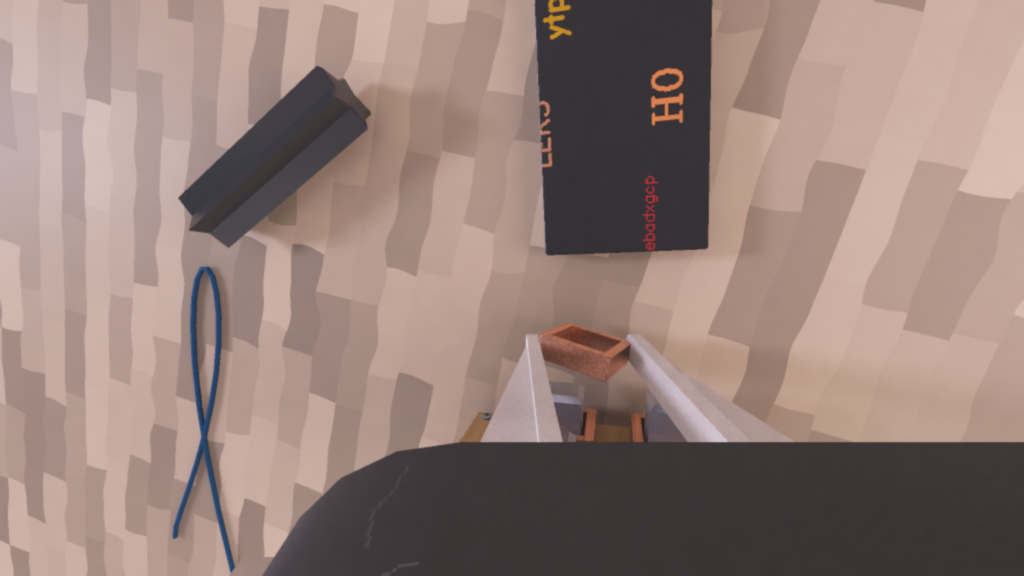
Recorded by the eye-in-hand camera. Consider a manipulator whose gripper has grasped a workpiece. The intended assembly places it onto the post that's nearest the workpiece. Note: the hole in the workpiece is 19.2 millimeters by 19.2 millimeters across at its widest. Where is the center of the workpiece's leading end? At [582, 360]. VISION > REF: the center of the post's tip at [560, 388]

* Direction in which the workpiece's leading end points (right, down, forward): [-0.17, 0.96, 0.22]
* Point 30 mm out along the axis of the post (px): [562, 306]
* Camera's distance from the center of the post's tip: 17.0 cm
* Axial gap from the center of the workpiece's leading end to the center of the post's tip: 11 mm
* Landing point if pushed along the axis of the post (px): [581, 389]
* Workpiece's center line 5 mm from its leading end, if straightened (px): [582, 346]
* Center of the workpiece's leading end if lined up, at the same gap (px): [561, 358]

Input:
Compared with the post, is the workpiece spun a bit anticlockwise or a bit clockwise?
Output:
clockwise

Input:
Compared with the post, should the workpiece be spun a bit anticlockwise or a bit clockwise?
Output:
anticlockwise

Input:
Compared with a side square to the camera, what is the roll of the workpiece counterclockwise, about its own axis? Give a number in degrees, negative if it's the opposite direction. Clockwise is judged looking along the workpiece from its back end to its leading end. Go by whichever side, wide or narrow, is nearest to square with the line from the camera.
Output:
-17

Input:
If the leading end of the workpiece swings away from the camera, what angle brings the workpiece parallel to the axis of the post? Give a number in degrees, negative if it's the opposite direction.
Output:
-1

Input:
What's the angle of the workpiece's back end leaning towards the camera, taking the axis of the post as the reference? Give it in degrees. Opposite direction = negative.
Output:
1

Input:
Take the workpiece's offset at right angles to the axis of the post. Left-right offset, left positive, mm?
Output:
-7 mm

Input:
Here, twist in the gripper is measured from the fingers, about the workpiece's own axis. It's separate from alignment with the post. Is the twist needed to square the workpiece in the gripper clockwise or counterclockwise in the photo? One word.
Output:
counterclockwise
